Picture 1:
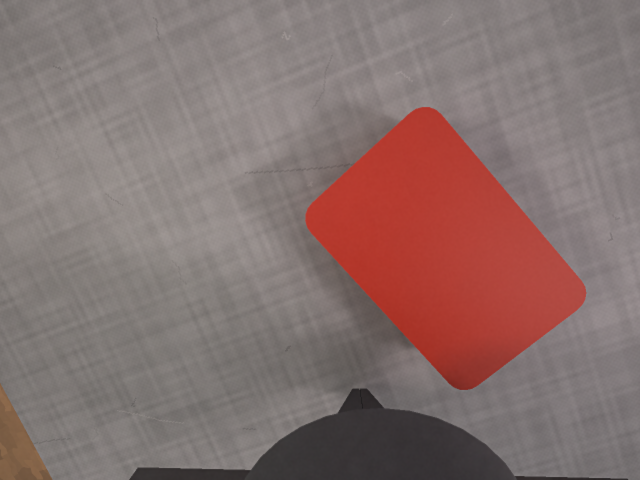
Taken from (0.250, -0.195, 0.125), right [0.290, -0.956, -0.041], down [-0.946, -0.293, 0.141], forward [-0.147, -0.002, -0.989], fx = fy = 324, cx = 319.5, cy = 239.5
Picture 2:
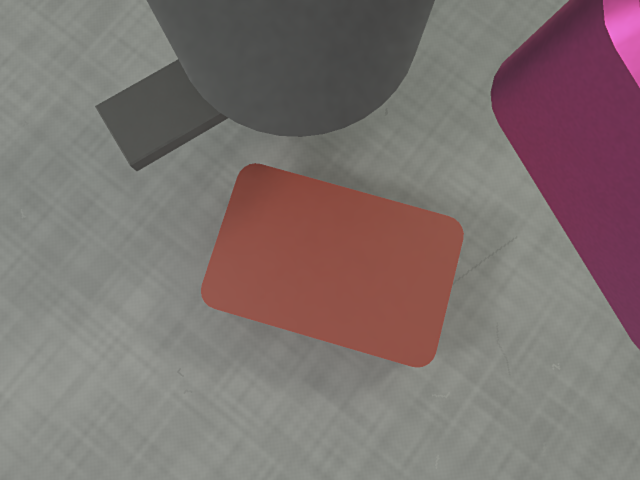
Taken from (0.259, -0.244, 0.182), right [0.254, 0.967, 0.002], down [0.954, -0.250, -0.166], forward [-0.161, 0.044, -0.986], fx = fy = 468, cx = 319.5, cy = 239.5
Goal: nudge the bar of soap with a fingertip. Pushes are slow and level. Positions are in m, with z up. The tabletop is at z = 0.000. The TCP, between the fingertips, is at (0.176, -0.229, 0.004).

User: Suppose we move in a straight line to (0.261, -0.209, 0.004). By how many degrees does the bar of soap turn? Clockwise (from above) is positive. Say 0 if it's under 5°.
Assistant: 33
